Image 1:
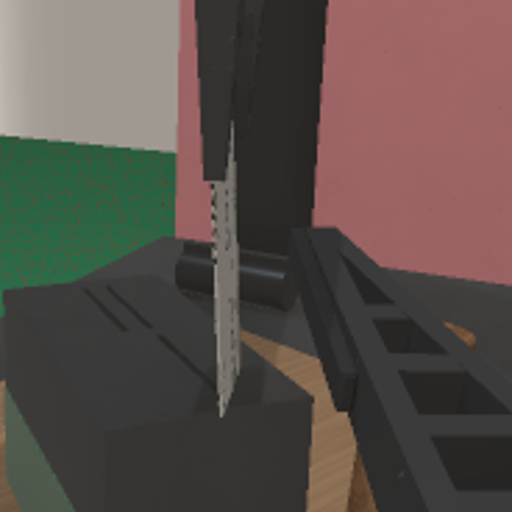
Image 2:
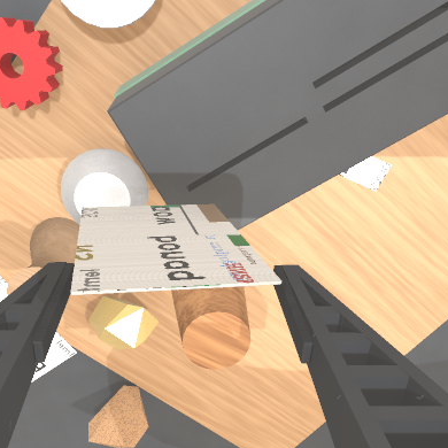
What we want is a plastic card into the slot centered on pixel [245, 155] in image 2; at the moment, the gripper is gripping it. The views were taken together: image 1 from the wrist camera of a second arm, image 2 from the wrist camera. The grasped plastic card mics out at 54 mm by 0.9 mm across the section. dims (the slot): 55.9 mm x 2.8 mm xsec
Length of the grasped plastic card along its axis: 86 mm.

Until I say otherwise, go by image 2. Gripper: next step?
Swing the plastic card's rear end 7° to the left and 3° further from the camera, pivoting on its tip. Twist it 32° anticlockwise, as seen from its rear end. Move the plastic card 43 mm to the right and 9 mm nearer to the camera. Then guide it straight in.
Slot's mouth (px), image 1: (187, 362)
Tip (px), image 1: (231, 388)
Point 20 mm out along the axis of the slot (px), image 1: (188, 308)
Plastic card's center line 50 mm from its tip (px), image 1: (225, 225)
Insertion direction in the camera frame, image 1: [-0.01, 0.96, 0.28]
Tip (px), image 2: (149, 206)
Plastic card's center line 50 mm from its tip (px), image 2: (163, 244)
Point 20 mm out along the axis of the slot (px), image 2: (253, 167)
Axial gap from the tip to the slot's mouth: 9 mm
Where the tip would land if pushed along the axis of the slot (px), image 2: (149, 199)
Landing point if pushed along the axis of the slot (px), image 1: (230, 416)
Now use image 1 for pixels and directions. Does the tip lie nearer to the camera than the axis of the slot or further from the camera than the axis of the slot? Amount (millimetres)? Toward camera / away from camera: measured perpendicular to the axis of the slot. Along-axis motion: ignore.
Nearer, 42 mm
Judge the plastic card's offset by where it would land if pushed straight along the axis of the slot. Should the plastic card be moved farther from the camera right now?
Yes
